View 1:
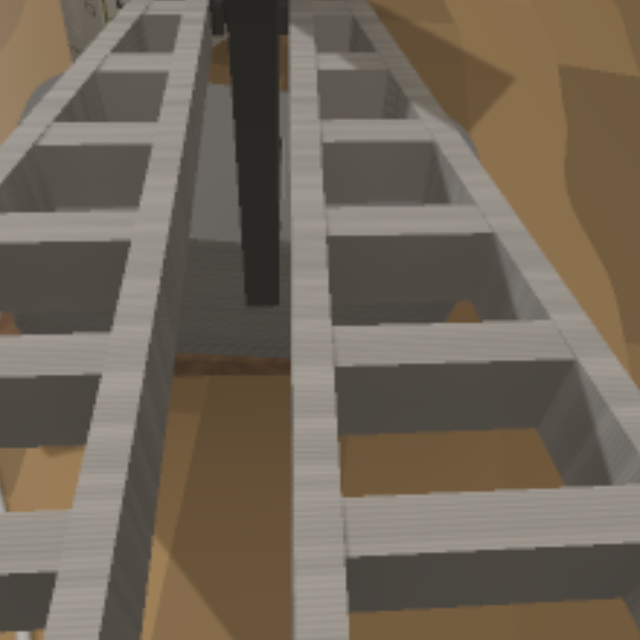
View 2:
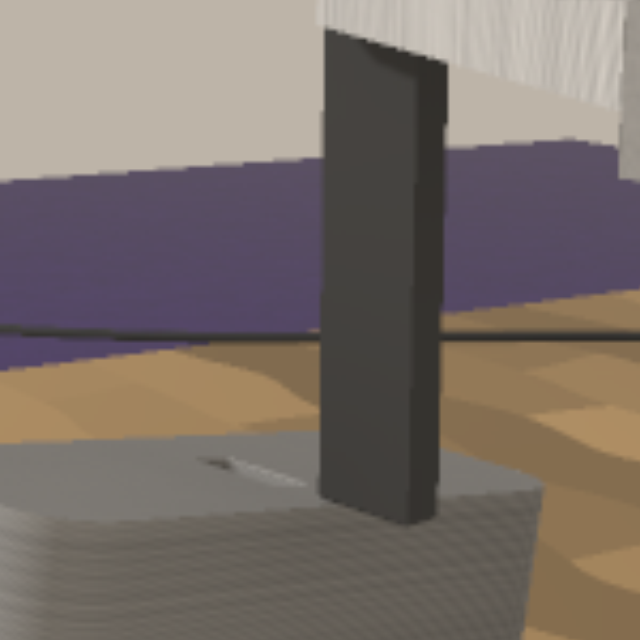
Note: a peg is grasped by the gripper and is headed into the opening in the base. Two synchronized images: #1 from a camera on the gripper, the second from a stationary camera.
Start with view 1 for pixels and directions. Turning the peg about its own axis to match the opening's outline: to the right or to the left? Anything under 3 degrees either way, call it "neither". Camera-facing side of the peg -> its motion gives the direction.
neither

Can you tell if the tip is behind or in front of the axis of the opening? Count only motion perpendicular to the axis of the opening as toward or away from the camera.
in front

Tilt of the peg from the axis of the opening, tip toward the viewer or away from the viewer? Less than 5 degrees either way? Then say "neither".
neither

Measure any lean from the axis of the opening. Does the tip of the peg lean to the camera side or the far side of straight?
It leans to the far side, by 2.0°.
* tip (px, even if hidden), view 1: (263, 266)
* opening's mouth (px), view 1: (268, 165)
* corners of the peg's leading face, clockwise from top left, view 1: (252, 230), (277, 230), (276, 304), (248, 305)
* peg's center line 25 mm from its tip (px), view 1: (261, 181)
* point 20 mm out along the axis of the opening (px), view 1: (283, 100)
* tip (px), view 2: (377, 508)
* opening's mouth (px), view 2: (252, 471)
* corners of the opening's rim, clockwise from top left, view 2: (197, 459), (228, 458), (309, 484), (278, 486)
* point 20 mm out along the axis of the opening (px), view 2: (270, 335)
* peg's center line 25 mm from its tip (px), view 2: (380, 329)
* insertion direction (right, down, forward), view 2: [-0.12, 0.99, 0.09]
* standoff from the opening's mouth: 0.6 mm
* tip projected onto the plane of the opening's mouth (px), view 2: (376, 513)
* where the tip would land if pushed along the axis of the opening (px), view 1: (263, 267)

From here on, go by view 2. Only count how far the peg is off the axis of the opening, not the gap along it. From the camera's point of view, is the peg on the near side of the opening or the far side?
The near side.

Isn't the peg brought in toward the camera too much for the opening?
Yes
